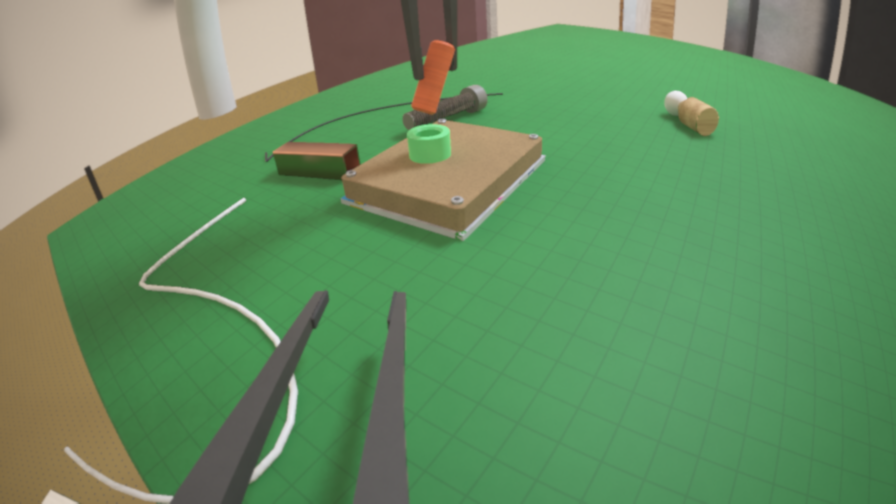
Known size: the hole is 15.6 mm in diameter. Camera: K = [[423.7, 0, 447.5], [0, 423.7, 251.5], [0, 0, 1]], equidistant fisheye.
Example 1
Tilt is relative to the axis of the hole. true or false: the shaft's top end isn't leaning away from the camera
false
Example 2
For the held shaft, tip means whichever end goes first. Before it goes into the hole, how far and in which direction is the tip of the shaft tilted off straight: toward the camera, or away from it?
20° toward the camera
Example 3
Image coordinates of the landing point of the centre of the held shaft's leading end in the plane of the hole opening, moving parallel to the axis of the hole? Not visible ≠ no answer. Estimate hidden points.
[424, 133]
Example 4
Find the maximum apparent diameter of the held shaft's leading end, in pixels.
20
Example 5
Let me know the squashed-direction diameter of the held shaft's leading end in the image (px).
1
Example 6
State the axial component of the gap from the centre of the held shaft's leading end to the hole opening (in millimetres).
14
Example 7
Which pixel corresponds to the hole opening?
[428, 131]
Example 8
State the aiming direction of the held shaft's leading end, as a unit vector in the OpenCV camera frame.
[-0.28, 0.92, 0.26]
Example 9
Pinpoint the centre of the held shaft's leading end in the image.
[422, 112]
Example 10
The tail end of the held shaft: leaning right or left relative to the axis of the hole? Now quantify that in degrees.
21° right
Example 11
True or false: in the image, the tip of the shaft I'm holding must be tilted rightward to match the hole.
True
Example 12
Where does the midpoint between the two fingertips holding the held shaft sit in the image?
[436, 74]
